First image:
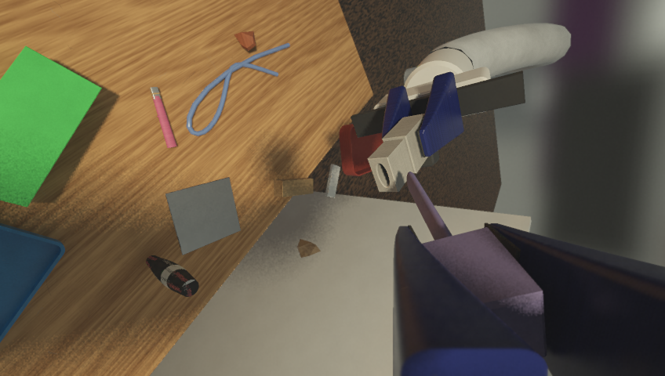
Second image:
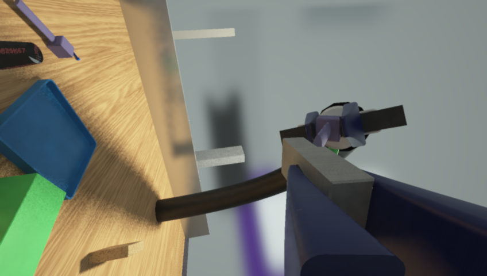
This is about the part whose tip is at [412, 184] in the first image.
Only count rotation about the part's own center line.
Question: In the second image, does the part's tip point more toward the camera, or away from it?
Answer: toward
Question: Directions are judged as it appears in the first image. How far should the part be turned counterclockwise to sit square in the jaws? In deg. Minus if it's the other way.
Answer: -15.9
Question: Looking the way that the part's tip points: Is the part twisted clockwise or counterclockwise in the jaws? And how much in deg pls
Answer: 15.9° counterclockwise
